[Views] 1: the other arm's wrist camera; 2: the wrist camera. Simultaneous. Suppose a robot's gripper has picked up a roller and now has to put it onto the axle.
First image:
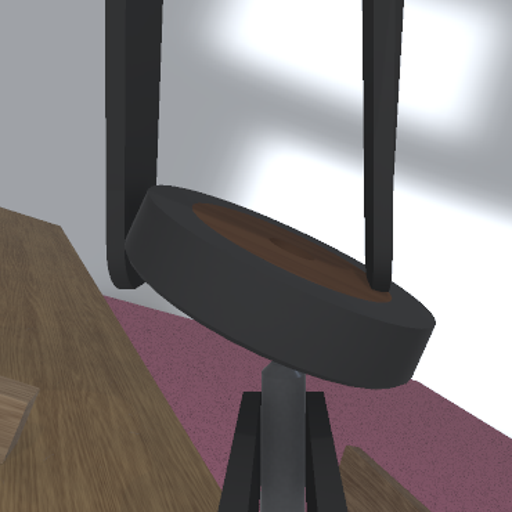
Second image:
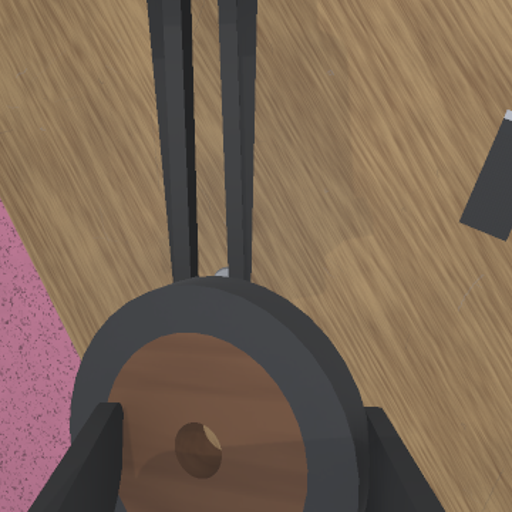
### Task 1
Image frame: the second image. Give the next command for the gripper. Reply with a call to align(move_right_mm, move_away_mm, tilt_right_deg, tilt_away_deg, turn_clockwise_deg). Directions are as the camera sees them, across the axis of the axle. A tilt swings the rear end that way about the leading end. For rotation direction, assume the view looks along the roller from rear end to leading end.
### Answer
align(-2.4, 2.8, 24, 0, 0)
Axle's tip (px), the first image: [283, 362]
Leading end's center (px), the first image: [268, 301]
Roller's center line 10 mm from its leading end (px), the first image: [291, 248]
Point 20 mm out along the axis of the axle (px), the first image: [284, 248]
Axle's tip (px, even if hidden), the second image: [213, 411]
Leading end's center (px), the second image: [224, 425]
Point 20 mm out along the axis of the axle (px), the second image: [206, 467]
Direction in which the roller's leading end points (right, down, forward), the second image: [0.41, 0.06, 0.91]
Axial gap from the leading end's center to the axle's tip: 11.2 mm
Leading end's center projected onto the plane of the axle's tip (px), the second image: [226, 398]
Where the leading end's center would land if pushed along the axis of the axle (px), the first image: [267, 366]
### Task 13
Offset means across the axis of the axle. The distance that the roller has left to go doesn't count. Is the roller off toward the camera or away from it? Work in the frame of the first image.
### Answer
toward
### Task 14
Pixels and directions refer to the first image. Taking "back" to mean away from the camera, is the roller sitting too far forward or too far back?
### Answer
too far forward
